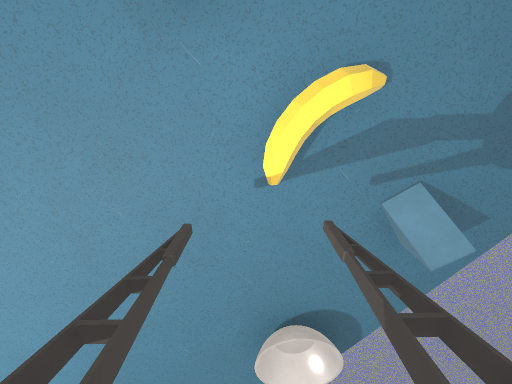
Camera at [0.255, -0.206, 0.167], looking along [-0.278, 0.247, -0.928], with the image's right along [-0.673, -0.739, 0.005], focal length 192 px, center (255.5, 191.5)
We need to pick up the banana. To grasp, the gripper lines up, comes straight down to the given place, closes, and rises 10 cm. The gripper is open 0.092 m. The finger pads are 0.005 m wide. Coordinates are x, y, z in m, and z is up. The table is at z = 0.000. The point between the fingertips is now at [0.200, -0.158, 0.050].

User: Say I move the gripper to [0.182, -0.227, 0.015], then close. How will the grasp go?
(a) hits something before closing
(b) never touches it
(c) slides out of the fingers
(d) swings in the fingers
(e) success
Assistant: a

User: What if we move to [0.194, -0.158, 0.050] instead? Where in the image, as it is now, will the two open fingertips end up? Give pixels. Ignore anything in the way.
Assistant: [199, 234] and [328, 231]

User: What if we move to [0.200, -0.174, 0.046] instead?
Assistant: [208, 211] and [339, 208]

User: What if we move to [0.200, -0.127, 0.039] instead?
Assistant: [170, 243] and [285, 240]

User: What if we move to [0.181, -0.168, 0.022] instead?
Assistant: [227, 218] and [334, 215]
